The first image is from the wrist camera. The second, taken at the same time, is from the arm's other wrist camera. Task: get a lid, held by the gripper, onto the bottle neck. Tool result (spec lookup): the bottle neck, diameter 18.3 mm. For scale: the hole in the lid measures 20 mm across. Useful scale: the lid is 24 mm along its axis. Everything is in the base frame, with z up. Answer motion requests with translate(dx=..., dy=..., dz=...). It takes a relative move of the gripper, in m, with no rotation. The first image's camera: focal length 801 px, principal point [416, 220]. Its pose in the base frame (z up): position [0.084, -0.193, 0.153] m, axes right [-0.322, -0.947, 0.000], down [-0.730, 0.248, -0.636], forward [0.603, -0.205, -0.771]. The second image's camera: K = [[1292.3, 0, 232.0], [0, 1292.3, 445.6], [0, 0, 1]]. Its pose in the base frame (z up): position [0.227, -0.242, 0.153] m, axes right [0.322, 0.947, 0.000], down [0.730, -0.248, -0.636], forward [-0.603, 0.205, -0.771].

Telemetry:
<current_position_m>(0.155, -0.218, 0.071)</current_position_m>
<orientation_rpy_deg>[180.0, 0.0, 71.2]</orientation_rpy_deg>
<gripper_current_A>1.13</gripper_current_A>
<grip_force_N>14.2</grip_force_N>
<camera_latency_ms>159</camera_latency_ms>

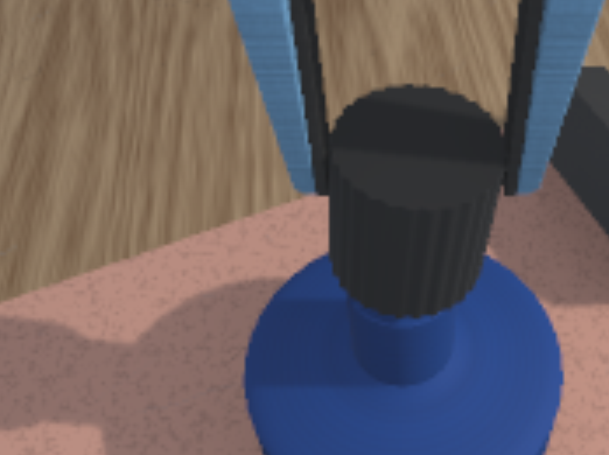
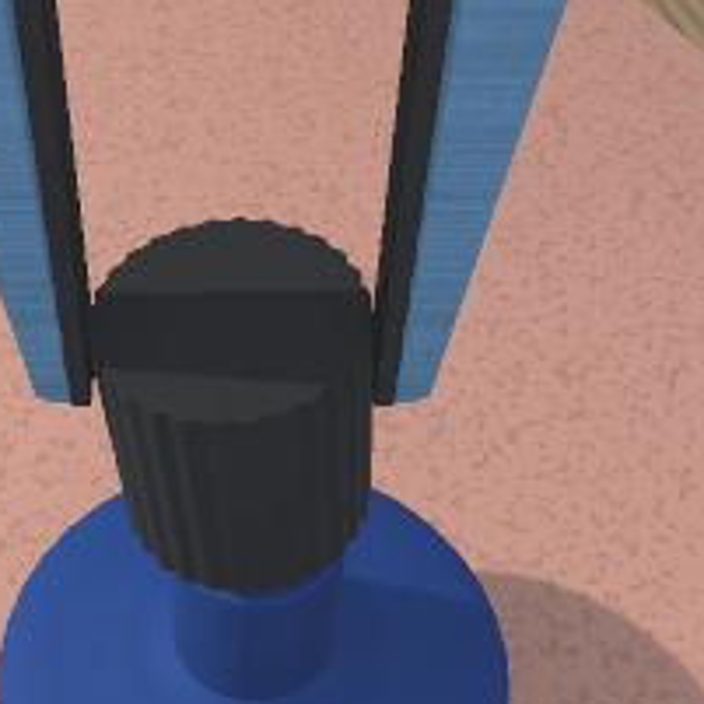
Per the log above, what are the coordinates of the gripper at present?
(0.155, -0.218, 0.071)

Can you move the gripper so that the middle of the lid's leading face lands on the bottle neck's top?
translate(dx=0.000, dy=0.001, dz=-0.006)

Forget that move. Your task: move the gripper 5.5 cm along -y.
translate(dx=0.000, dy=-0.055, dz=0.000)
